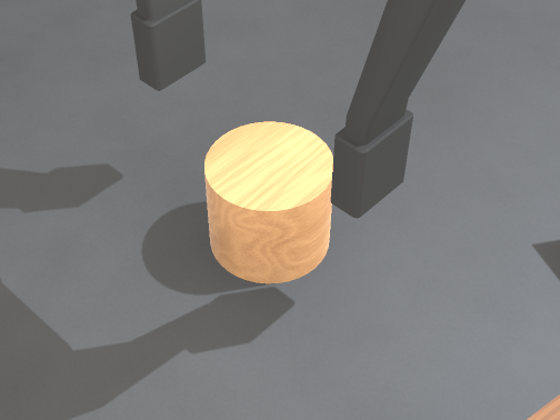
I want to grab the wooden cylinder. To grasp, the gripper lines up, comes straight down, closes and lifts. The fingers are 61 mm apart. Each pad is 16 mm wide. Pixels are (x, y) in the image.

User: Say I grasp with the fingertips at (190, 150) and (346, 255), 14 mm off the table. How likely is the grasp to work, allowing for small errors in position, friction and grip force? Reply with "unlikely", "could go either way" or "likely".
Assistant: likely
